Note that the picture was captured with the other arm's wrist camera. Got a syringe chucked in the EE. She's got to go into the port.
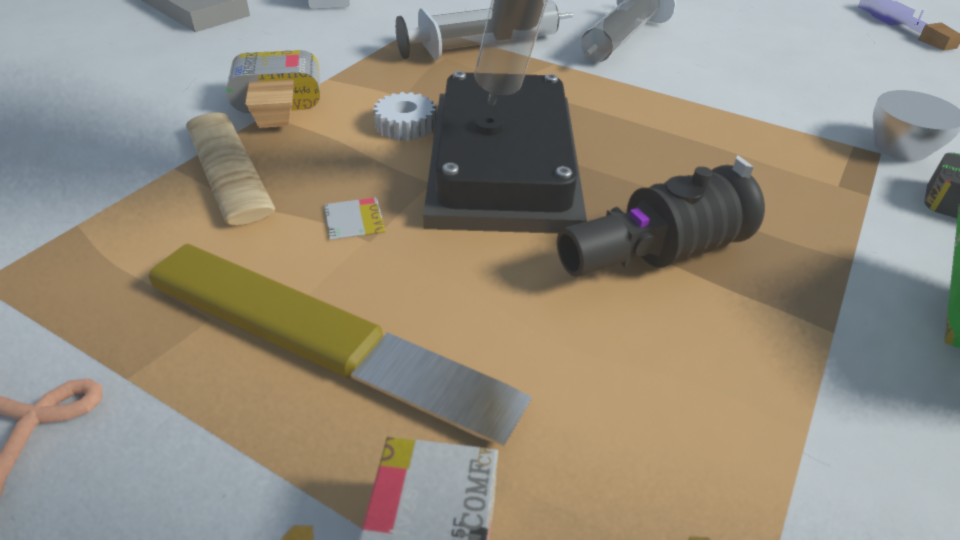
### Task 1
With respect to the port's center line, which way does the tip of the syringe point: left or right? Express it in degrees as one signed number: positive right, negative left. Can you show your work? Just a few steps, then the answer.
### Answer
Tip at (491,102)
30 mm back along its center line: (508,39)
If it were straight, that would be at (494,26)
The difference has a component of 14.7 px right
At about 2.84 px/mm, that's 14.7 / 2.84 = 5.2 mm
Its tail end leans asin(5.2 / 30) = 10° that way, so its tip points left
So: -10
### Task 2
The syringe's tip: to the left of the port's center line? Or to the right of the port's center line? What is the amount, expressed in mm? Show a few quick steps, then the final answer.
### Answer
Tip at (491,102), port at (489,120)
Gap along the axis ≈ 8.7 mm
Pushed straight in, it lands at (490,122)
Its miss has a component of 1.4 px right
Scale that way ≈ 2.53 px/mm
Offset = 1.4 / 2.53 = 0.6 mm
So: right, 0.6 mm
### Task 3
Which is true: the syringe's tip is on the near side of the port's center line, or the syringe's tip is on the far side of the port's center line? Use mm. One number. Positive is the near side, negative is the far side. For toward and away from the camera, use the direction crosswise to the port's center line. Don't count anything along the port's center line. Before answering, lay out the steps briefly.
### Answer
Tip at (491,102), port at (489,120)
Gap along the axis ≈ 8.7 mm
Pushed straight in, it lands at (490,122)
Its miss has a component of 2.1 px to the near side
Scale that way ≈ 1.28 px/mm
Offset = 2.1 / 1.28 = 1.6 mm
So: 1.6
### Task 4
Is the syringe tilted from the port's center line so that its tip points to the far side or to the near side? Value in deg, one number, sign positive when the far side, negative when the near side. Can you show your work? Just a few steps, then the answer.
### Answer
If it were straight, the syringe would be seen about 62° from end-on
It's seen about 48° from end-on
Its tail end leans 62 - 48 = 14° to the near side, so its tip points to the far side
So: 14
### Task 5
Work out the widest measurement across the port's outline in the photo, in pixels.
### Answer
10 px
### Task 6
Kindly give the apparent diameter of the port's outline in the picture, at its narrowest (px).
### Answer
5 px
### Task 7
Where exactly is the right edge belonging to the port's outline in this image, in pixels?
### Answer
(494,120)
